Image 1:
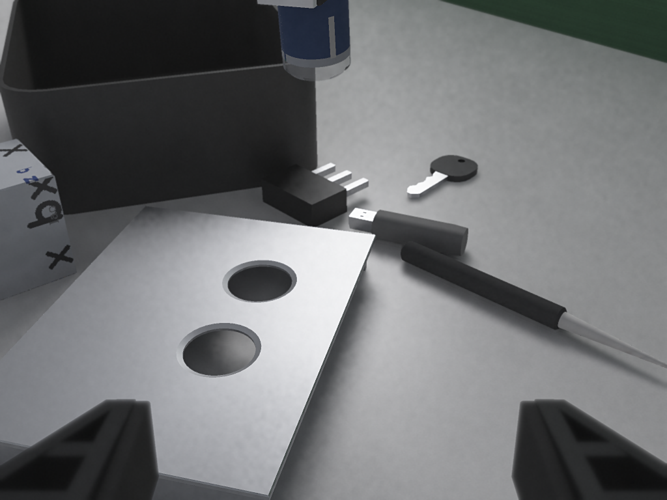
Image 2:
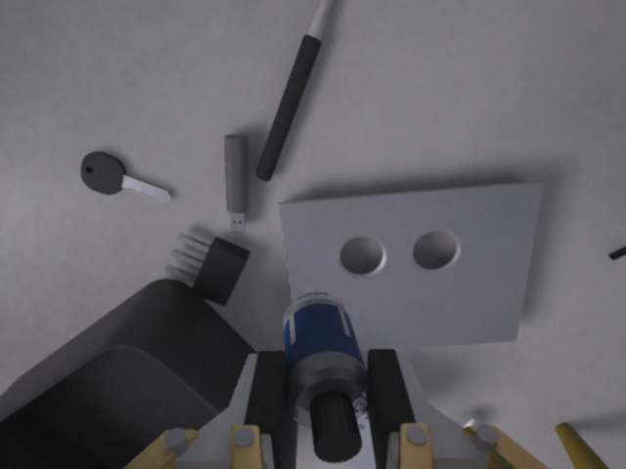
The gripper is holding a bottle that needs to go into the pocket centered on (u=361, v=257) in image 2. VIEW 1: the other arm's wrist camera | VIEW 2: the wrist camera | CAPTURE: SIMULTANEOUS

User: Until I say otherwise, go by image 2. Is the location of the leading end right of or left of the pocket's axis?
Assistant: Left
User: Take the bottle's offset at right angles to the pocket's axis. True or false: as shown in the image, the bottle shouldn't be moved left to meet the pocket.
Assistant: True
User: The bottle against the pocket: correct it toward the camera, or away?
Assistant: away
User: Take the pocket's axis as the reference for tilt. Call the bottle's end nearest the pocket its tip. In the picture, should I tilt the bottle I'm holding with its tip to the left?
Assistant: No
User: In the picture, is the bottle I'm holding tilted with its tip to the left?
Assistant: Yes
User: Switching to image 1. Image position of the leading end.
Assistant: (317, 68)
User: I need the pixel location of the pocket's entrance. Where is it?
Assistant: (259, 280)
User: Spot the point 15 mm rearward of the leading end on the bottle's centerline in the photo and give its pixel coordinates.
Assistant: (314, 27)
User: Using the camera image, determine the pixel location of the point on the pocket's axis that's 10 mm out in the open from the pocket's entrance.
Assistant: (258, 259)
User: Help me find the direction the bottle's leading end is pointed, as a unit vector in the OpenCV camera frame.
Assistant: [0.05, 0.78, 0.63]
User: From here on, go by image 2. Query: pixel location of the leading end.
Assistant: (315, 316)
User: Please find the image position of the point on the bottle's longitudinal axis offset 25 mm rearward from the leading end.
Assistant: (324, 365)
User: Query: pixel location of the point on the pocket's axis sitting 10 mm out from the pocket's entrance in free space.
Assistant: (363, 265)
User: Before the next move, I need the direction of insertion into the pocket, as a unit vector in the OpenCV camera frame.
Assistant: [0.01, -0.41, 0.91]
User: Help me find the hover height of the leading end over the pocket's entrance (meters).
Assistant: 0.0778
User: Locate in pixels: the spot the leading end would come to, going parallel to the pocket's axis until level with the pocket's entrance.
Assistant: (315, 232)
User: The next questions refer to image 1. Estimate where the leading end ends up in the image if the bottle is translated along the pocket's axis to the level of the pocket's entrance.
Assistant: (321, 252)
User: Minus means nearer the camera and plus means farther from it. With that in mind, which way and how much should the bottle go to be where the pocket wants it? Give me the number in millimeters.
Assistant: -18.2 mm
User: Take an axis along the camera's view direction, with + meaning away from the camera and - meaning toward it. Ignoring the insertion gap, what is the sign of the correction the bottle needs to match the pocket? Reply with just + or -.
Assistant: -
